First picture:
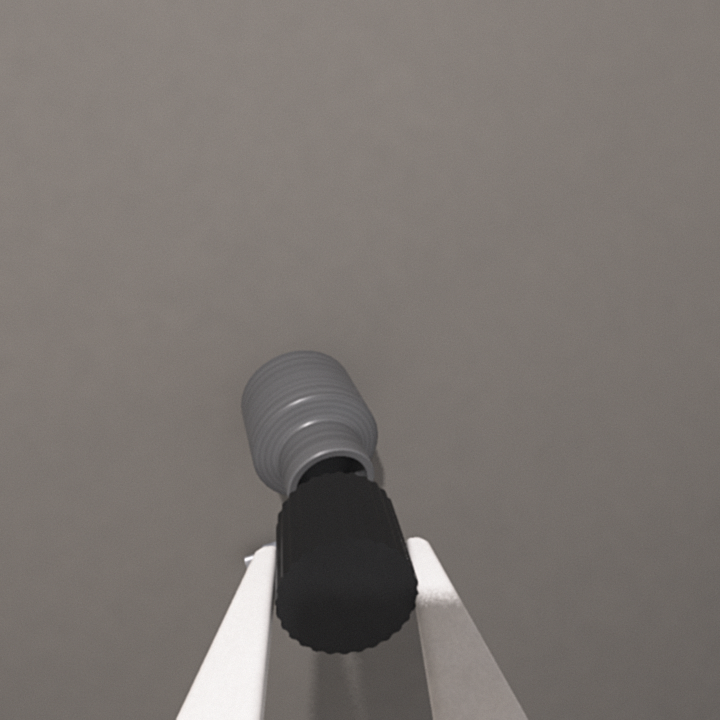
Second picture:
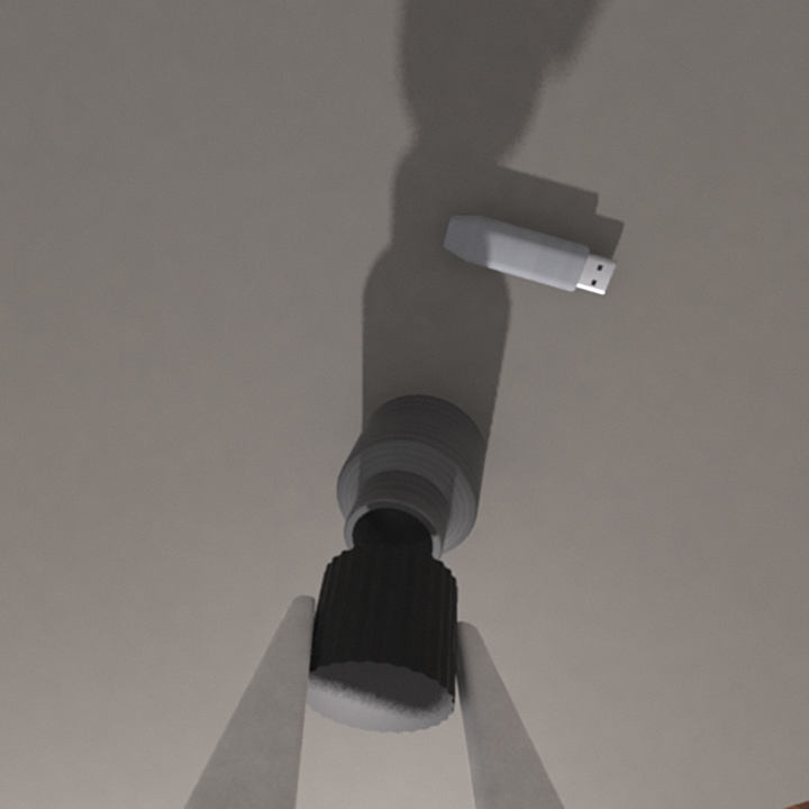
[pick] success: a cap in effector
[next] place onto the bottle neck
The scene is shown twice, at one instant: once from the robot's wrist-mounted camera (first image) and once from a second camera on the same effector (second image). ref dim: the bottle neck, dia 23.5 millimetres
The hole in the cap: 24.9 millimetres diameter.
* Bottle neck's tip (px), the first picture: (332, 485)
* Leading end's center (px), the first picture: (336, 524)
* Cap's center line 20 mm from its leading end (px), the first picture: (345, 584)
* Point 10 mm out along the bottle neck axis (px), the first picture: (343, 512)
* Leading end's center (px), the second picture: (390, 584)
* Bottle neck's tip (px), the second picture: (392, 542)
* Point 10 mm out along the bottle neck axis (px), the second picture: (382, 571)
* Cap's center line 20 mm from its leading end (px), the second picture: (378, 678)
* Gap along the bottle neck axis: 13 mm
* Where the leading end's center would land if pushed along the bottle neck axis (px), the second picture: (402, 545)
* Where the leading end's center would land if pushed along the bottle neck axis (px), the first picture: (323, 488)
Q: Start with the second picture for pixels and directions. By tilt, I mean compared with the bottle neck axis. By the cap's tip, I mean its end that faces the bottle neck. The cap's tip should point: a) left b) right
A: b
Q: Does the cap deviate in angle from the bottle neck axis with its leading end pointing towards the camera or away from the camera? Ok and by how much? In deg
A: Towards, 12°
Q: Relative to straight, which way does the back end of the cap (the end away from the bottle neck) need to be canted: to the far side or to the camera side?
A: Camera side
